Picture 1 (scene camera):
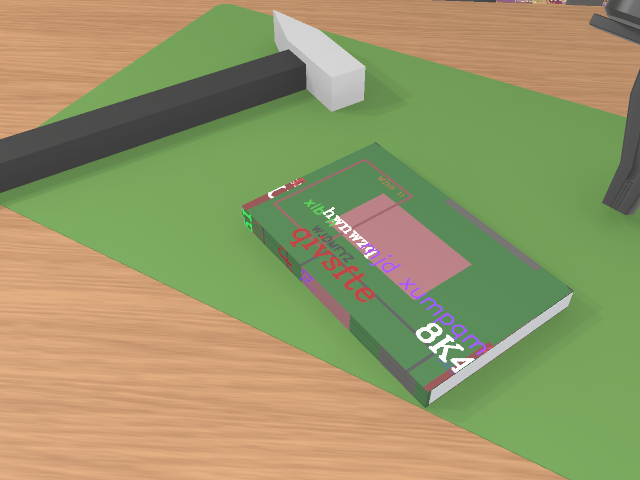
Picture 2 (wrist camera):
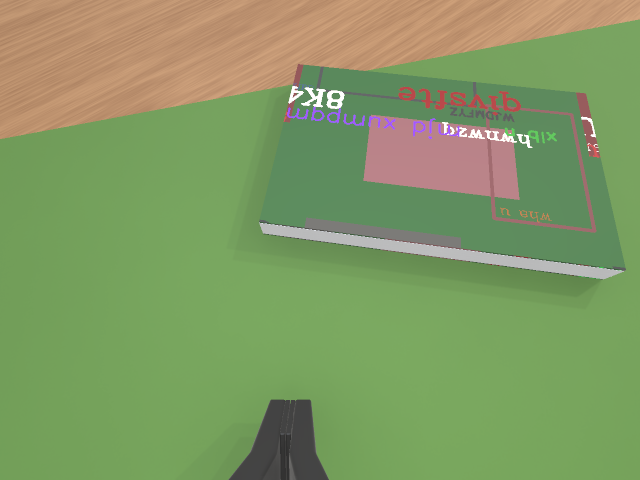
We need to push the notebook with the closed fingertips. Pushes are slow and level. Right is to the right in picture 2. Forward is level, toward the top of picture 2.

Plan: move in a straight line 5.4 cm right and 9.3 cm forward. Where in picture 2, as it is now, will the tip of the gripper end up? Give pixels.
(420, 183)

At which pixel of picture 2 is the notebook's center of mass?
(433, 160)

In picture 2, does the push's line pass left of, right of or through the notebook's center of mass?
Through it

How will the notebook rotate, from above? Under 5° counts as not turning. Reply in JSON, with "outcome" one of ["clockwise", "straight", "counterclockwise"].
{"outcome": "straight"}

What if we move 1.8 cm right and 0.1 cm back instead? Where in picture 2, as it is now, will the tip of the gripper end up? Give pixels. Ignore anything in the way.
(346, 428)

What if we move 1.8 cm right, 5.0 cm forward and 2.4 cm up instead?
(346, 256)
